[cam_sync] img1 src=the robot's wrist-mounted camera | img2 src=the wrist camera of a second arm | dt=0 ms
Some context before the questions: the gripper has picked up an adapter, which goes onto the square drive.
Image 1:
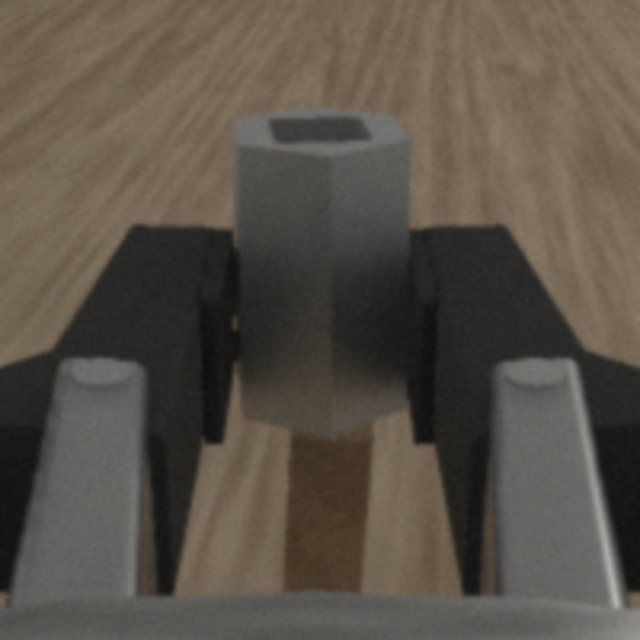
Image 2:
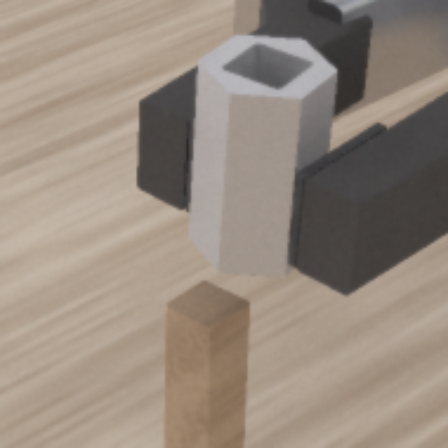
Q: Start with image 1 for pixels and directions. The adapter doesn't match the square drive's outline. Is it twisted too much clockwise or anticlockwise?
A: anticlockwise
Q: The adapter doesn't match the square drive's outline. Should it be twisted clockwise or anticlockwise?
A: clockwise
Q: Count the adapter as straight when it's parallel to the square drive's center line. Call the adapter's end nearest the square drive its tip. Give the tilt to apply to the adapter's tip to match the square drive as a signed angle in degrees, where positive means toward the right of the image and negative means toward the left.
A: -3°
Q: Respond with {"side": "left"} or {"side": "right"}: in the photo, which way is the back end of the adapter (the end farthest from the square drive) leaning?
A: {"side": "left"}
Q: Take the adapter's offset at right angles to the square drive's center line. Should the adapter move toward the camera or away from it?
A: away
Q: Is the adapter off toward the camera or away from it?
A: toward
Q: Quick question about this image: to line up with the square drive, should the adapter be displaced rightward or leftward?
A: It should be displaced rightward.
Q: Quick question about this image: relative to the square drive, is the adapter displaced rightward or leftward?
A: It's displaced leftward.
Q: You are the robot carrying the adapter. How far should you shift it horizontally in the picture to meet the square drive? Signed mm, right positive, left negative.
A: +1.6 mm
